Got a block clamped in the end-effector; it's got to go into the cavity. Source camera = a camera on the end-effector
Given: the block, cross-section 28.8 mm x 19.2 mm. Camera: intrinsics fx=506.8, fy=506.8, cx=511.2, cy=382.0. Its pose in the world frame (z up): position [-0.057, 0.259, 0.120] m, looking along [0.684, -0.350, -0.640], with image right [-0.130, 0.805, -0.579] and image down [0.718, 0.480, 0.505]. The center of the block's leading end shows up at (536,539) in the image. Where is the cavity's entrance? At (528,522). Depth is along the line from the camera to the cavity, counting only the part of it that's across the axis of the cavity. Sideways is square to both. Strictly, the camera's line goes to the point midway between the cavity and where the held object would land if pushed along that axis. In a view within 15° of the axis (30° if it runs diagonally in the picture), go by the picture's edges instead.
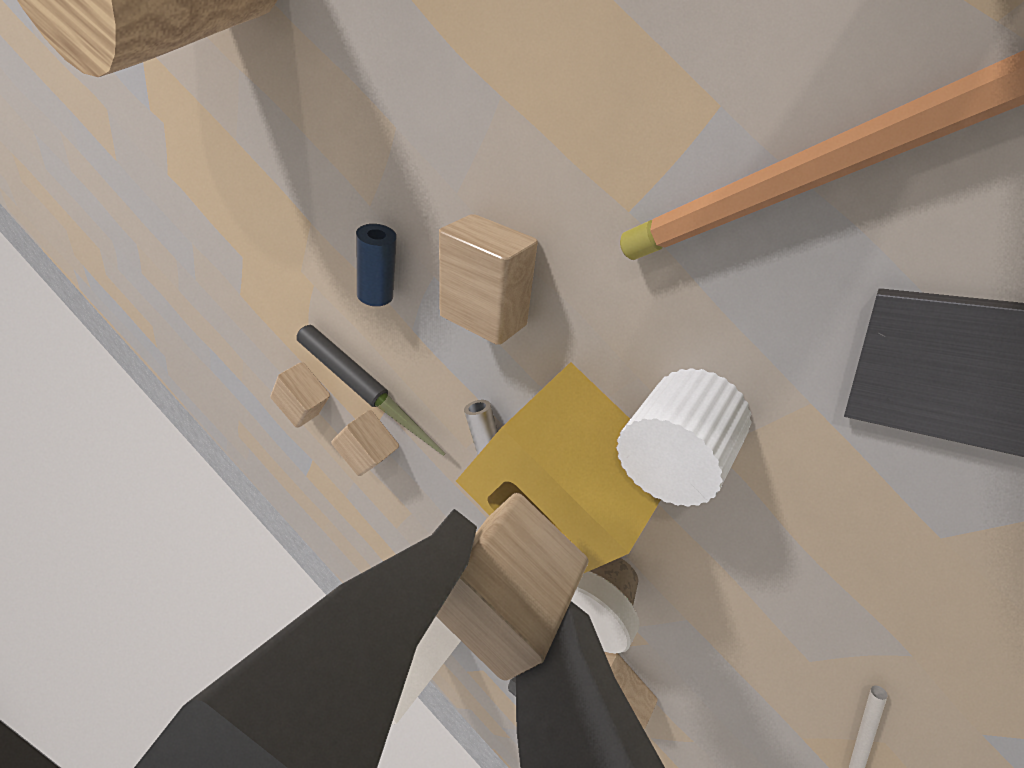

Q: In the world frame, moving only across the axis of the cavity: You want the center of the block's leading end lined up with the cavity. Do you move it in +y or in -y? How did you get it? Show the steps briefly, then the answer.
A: Move right ≈ -5.1 mm, along [0.20, 0.98, 0.00]
Move away from the camera ≈ 24.8 mm, along [0.98, -0.20, 0.00]
y: -5.1 × 0.98 + 24.8 × -0.2 = -10.0 mm
=> -y
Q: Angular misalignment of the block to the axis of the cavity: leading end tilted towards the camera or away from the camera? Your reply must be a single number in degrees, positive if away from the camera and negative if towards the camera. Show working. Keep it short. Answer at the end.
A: If it were straight, the block would be seen about 61° from end-on
It's seen about 48° from end-on
Its rear end leans 61 - 48 = 13° towards the camera, so its leading end points away from the camera
=> +13
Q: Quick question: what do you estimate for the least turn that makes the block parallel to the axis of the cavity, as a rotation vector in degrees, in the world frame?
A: [7, 12, 0]
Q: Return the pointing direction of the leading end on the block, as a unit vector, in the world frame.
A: [0.21, -0.12, -0.97]
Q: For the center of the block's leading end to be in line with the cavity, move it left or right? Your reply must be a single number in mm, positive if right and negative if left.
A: -5.1
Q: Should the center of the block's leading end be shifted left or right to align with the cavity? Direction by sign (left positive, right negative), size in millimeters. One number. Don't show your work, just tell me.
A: +5.1
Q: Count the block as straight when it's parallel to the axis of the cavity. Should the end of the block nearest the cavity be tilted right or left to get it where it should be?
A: right
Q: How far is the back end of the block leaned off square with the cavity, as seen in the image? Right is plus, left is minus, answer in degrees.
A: 5°
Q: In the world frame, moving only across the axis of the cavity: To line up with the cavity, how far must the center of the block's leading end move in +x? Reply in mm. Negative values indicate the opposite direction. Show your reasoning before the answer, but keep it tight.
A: Move right ≈ -5.1 mm, along [0.20, 0.98, 0.00]
Move away from the camera ≈ 24.8 mm, along [0.98, -0.20, 0.00]
x: -5.1 × 0.2 + 24.8 × 0.98 = 23.3 mm
=> +23.3
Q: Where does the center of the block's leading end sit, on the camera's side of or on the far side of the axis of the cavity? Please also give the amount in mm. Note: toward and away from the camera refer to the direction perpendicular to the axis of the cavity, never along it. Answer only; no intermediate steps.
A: 24.8 mm to the camera's side
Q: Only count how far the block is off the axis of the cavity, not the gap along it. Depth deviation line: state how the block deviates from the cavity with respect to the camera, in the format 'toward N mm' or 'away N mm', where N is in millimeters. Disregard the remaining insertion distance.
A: toward 24.8 mm
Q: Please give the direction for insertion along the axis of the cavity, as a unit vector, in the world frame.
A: [0.00, 0.00, -1.00]
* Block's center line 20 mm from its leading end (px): (505,588)
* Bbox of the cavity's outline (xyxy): [484, 477, 578, 564]
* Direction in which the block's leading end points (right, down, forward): [0.43, -0.40, 0.81]
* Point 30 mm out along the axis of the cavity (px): (475,587)
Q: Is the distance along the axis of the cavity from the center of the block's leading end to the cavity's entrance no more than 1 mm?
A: No
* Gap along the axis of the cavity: 16.9 mm
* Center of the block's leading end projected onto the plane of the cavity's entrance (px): (565,501)
